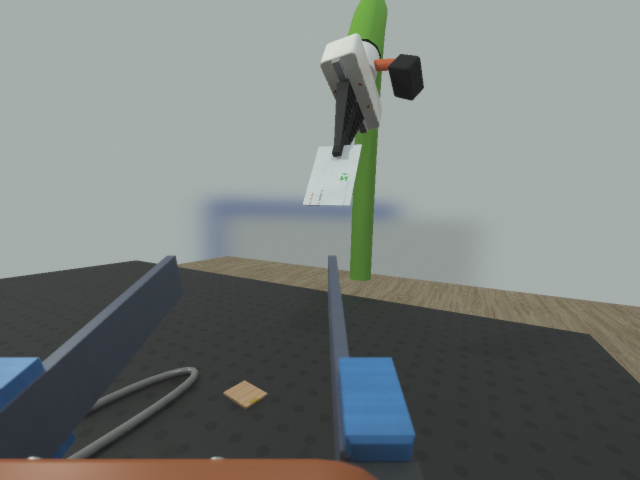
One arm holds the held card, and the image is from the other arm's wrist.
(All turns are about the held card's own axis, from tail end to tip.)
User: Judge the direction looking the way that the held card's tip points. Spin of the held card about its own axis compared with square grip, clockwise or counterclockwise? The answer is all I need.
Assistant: Counterclockwise

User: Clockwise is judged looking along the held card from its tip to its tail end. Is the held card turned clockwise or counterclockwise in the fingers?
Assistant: Clockwise

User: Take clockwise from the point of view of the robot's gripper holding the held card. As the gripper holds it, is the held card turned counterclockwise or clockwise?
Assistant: Counterclockwise

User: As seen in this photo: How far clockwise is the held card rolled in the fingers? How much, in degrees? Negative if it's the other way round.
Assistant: 9
